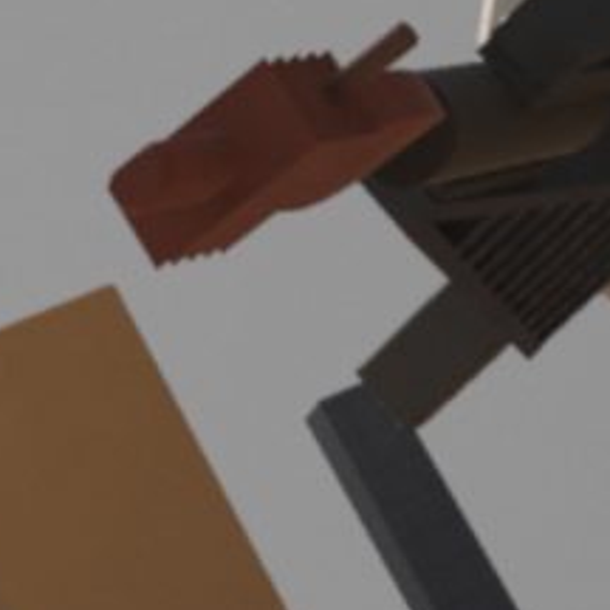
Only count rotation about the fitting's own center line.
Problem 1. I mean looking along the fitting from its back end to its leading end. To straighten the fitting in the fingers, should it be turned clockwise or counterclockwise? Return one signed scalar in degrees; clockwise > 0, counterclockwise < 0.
+9
